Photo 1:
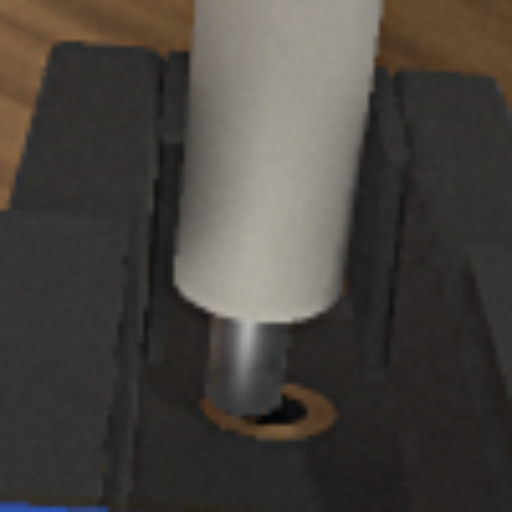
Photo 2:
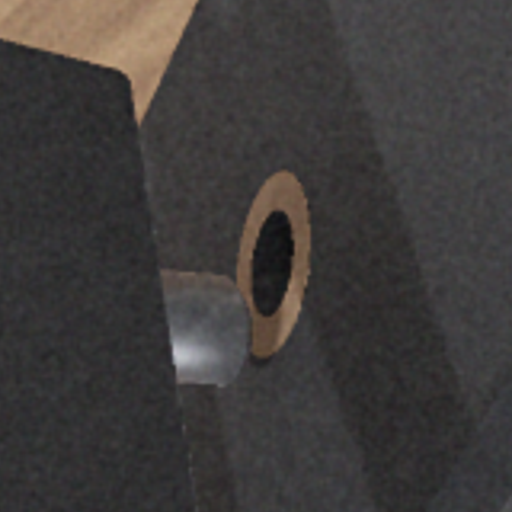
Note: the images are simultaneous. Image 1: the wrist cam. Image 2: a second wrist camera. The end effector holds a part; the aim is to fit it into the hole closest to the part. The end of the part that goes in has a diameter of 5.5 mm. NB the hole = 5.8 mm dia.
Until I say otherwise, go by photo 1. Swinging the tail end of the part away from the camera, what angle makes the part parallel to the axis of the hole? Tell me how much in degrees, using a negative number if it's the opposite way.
11

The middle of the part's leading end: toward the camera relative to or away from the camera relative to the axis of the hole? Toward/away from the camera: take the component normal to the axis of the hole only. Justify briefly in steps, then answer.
Photo 1: tip at (242, 402), hole at (268, 409)
Photo 2: tip at (235, 330), hole at (272, 262)
Let g be the gap along the axis, d the offset away from photo 1's camera, and s the offset to the right in photo 1
s ≈ -1.9 mm
In photo 1 it looks 0.4 mm out along the axis: 0.91 g + 0.42 d = 0.4
In photo 2 it looks 3.8 mm across the axis (down is positive): -0.69 d - 0.72 s = 3.8
Solving: g = 2.1 mm, d = -3.5 mm
=> toward

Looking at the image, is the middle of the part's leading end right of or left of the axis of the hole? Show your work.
Tip at (242, 402), hole at (268, 409)
Gap along the axis ≈ 2.0 mm
Pushed straight in, it lands at (240, 427)
Its miss has a component of 26.6 px left
Scale that way ≈ 13.76 px/mm
Offset = 26.6 / 13.76 = 1.9 mm
=> left
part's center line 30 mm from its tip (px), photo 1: (285, 31)
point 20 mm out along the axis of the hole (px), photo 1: (293, 152)
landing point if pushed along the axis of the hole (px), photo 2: (270, 339)

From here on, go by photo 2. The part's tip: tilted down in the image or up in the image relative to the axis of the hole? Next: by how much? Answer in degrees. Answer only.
up, 7 degrees

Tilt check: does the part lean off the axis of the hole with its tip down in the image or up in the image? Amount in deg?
up, 7 degrees
